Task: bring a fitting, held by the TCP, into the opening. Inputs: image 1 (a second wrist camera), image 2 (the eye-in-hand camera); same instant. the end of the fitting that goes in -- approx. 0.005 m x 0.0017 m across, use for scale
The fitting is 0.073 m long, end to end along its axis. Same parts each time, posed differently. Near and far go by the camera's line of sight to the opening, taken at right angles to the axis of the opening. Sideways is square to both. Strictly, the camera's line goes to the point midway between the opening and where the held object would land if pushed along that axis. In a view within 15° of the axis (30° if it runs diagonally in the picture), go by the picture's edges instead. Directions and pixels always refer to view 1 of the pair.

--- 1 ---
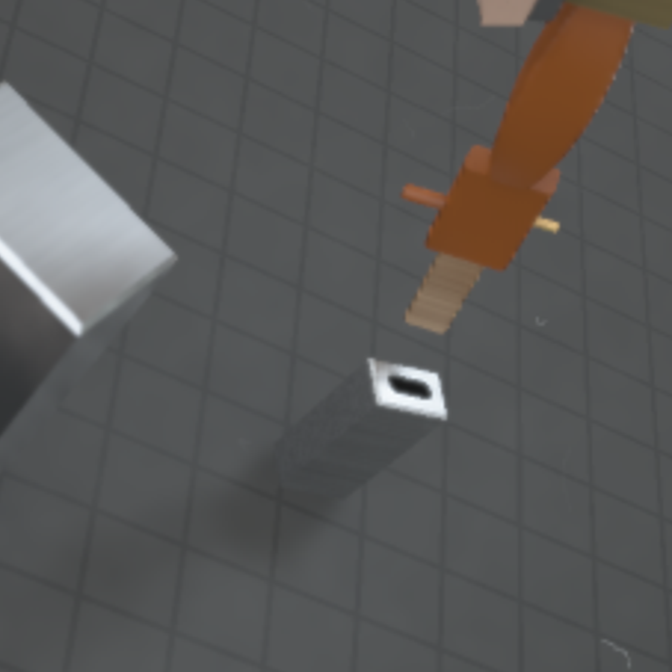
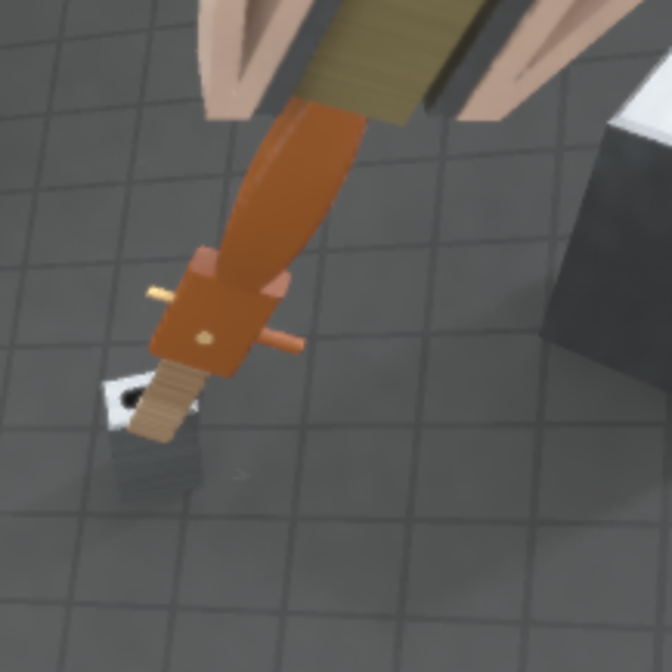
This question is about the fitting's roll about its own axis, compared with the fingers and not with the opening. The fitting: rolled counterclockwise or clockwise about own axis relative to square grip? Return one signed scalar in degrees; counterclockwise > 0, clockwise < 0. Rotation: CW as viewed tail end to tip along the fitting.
-21
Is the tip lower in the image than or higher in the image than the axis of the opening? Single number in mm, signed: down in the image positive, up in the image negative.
-4.5
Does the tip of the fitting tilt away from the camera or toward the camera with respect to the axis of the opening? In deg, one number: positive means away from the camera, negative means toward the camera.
18
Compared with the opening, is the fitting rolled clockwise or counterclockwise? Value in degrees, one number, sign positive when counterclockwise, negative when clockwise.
-23

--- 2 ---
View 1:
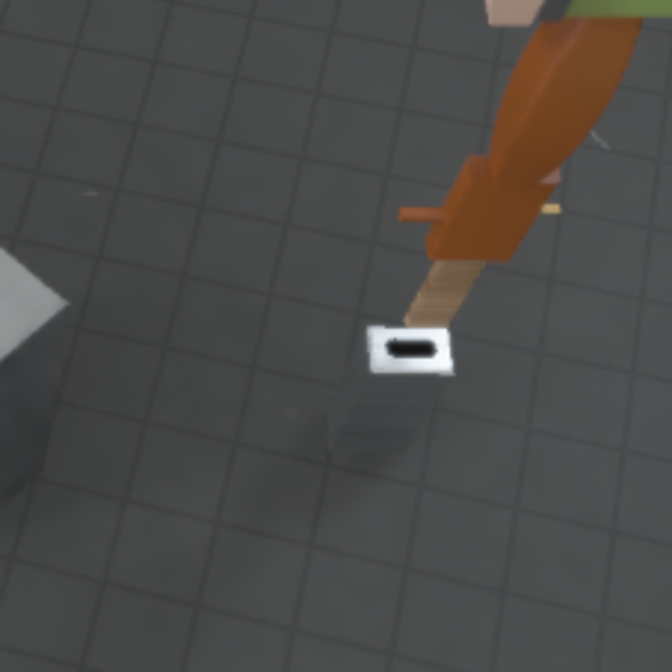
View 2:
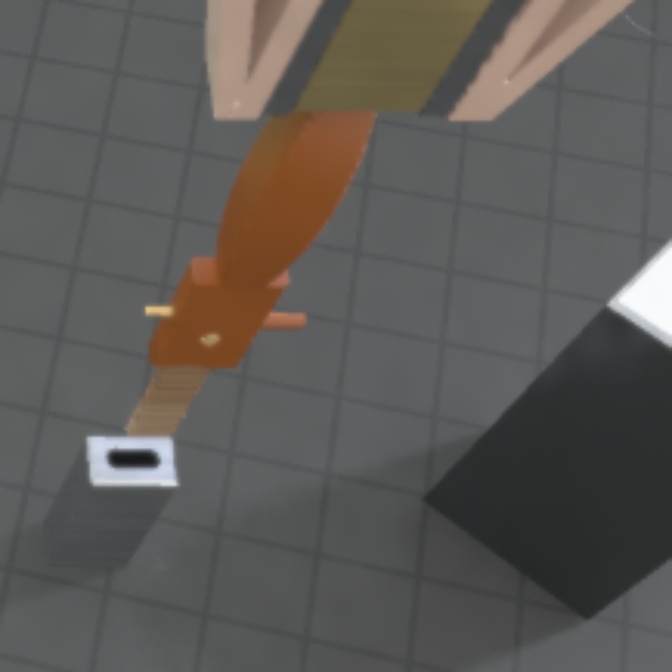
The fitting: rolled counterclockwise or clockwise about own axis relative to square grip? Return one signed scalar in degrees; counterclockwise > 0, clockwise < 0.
0
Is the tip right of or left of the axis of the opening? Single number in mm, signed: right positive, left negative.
0.0
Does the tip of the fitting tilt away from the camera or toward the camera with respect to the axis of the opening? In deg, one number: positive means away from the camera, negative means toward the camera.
0
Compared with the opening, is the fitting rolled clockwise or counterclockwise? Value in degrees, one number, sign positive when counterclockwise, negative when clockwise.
0

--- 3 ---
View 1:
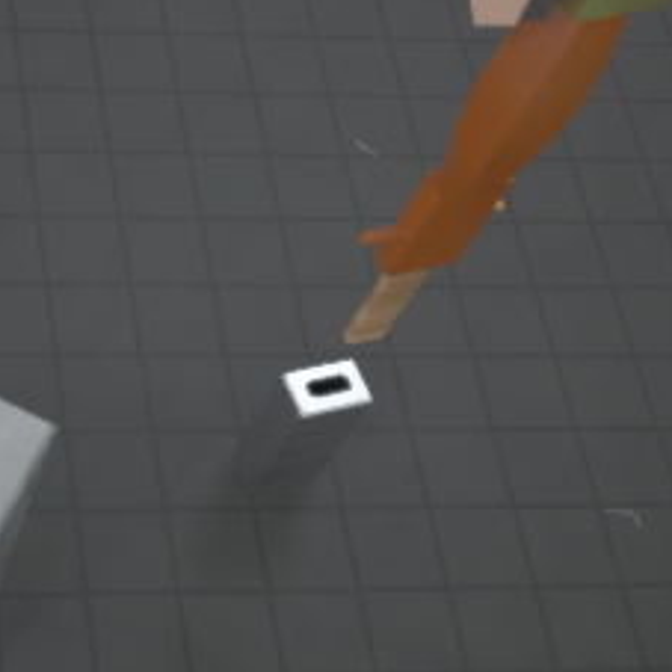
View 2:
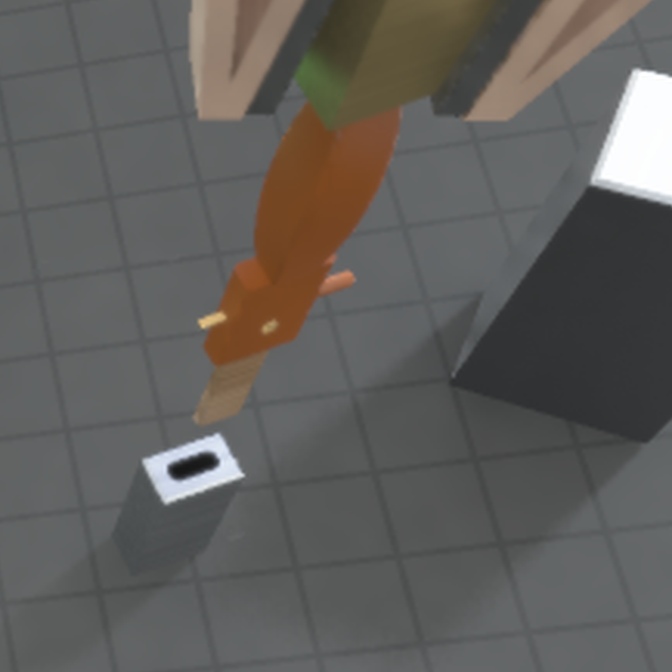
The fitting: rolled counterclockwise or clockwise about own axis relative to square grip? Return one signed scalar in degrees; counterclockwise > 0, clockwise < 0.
20
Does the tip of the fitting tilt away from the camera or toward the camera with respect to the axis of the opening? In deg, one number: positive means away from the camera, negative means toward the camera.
0
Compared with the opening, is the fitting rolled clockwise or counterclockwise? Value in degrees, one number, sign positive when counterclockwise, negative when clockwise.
0

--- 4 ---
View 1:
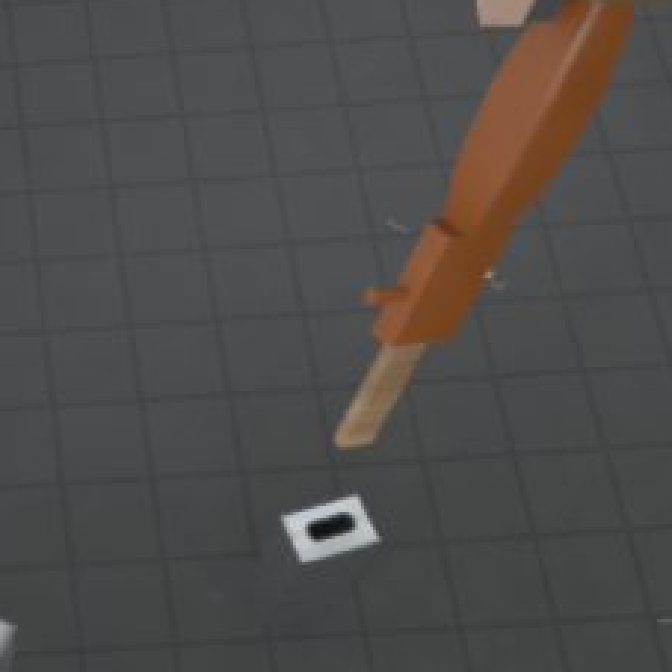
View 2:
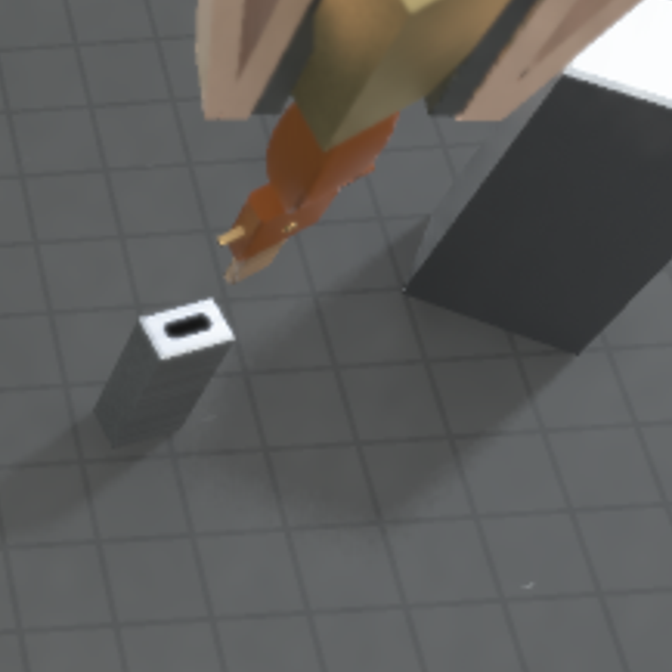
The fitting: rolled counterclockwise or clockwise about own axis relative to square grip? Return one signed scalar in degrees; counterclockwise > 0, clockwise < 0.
29
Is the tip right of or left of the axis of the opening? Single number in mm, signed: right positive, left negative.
-2.7
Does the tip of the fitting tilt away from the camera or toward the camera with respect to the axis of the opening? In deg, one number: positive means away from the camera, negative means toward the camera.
-26
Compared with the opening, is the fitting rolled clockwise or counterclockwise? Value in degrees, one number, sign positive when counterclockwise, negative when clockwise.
7

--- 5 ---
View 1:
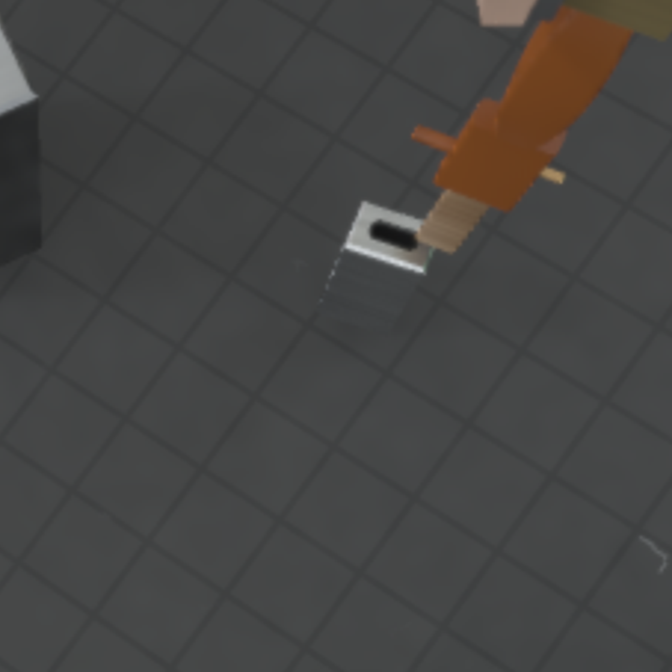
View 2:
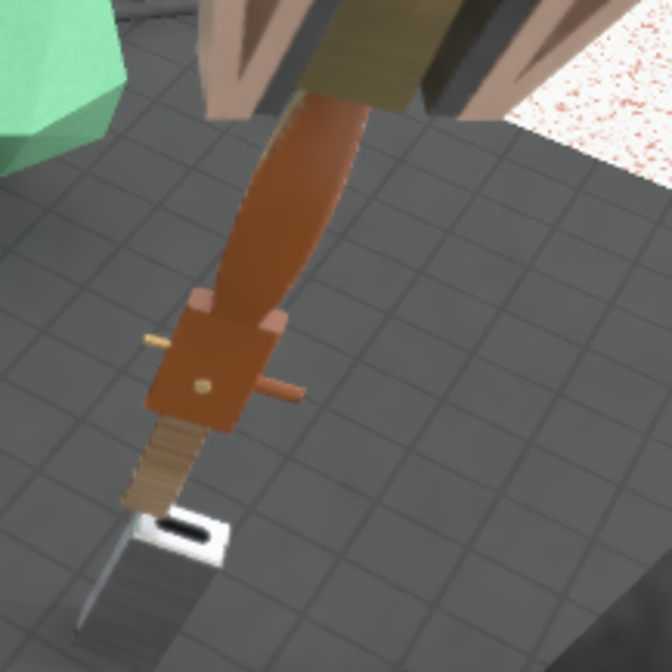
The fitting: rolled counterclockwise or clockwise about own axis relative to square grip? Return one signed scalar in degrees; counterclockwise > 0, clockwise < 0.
-23
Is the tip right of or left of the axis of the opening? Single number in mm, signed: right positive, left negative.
4.6
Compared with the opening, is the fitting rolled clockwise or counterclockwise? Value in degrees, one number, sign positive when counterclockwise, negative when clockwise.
-2

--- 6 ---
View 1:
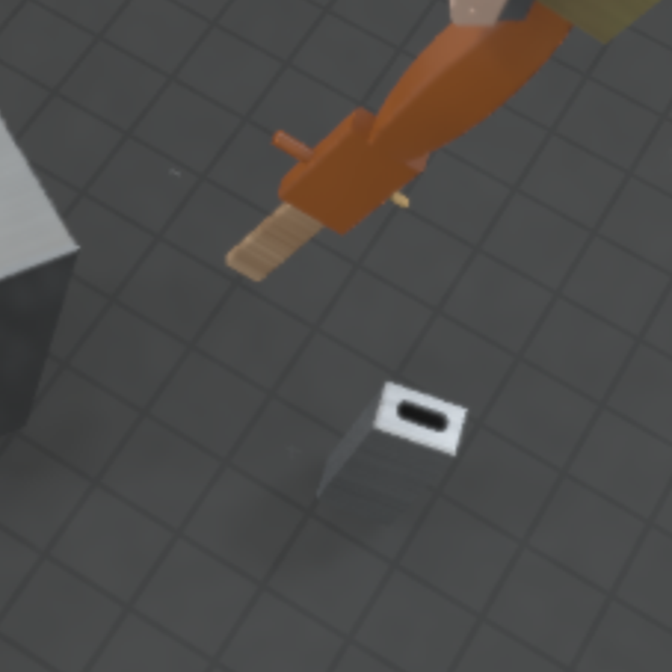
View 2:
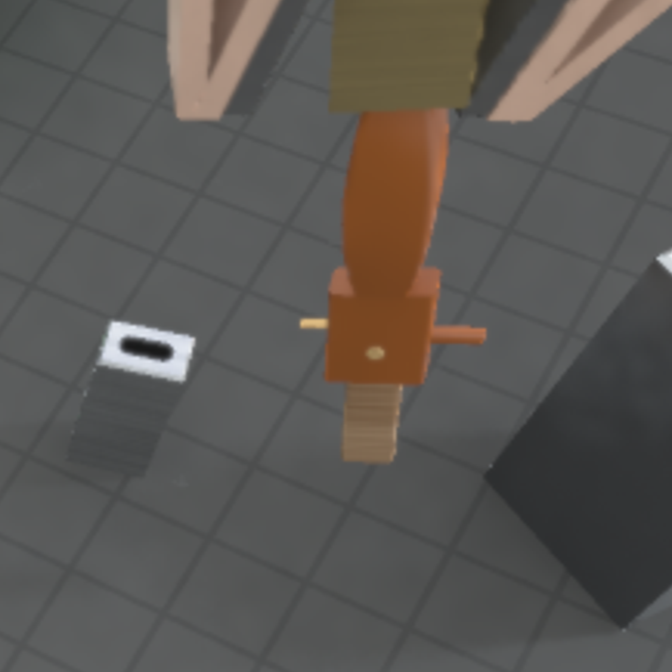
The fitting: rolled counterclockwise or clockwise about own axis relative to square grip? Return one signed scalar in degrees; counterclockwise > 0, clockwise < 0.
-19
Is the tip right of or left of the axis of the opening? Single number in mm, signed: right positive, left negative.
-26.4
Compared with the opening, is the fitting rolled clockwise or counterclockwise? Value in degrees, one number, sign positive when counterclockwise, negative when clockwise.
0
